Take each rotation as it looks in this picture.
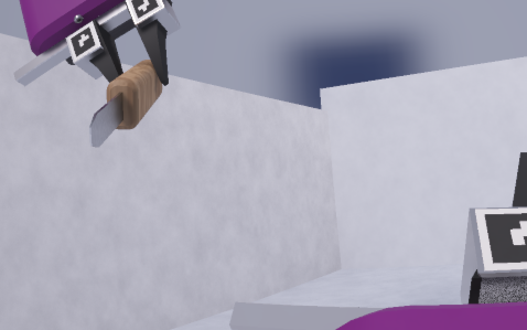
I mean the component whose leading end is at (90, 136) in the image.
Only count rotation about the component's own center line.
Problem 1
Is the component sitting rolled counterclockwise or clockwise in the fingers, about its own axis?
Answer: clockwise
